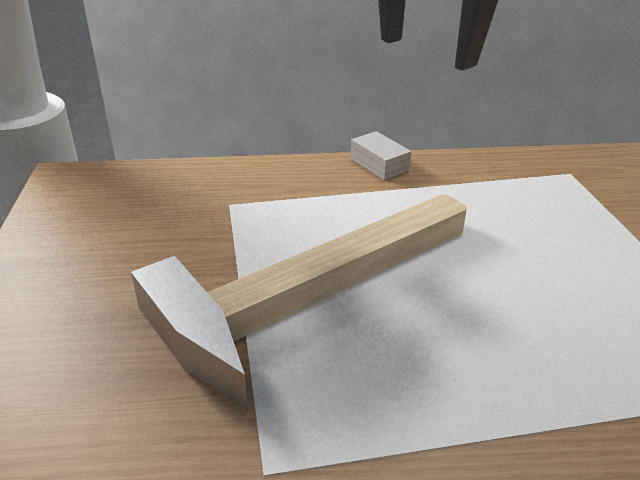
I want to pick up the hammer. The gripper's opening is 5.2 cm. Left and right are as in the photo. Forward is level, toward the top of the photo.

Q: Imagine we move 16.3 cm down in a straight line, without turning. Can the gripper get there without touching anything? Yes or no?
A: No
